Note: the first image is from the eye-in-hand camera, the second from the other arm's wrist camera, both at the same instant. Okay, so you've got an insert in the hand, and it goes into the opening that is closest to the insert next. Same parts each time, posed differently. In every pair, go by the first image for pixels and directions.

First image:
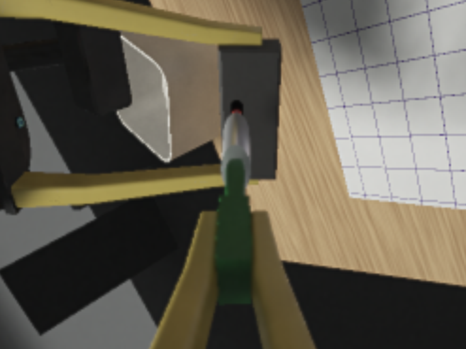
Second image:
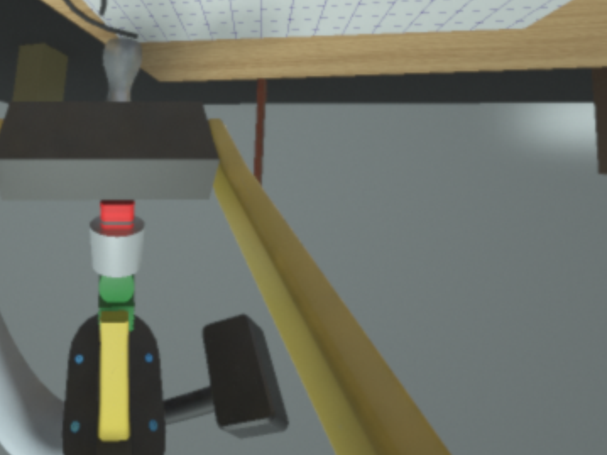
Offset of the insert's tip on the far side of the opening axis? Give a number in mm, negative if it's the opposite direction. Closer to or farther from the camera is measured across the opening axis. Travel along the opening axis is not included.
0.0

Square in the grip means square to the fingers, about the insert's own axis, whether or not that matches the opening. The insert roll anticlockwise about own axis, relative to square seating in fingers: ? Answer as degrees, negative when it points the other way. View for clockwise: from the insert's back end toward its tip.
0

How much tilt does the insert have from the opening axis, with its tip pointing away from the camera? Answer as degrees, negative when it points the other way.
0

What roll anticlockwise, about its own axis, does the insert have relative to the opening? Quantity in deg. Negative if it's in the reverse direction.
0
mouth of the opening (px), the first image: (236, 114)
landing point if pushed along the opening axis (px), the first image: (236, 114)
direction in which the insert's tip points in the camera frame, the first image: [-0.03, -0.58, 0.81]

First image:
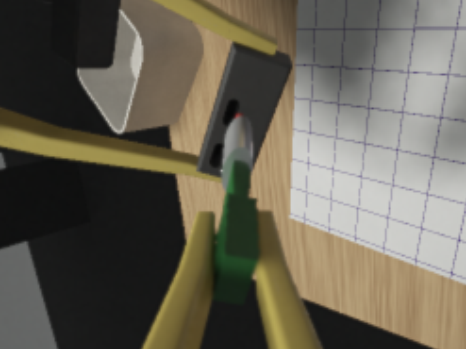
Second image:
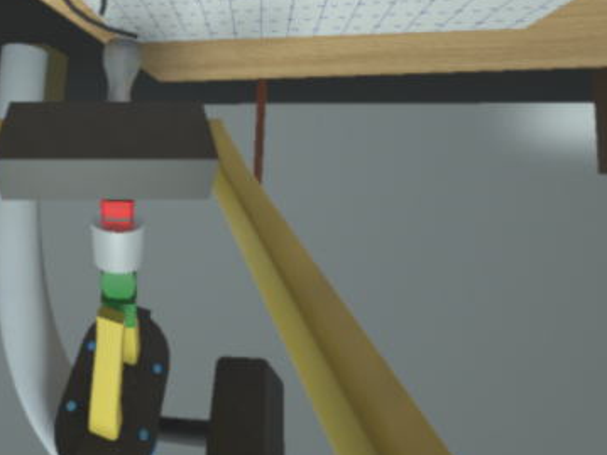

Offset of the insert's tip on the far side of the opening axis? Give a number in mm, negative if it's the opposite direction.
+0.9

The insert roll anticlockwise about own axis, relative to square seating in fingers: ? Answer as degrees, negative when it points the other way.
-14

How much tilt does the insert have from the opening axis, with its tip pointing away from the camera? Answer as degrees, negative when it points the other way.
+1

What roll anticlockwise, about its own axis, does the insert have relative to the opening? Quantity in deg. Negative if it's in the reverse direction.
+4
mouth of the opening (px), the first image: (231, 113)
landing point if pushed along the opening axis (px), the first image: (238, 115)
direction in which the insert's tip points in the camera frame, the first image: [-0.02, -0.57, 0.82]
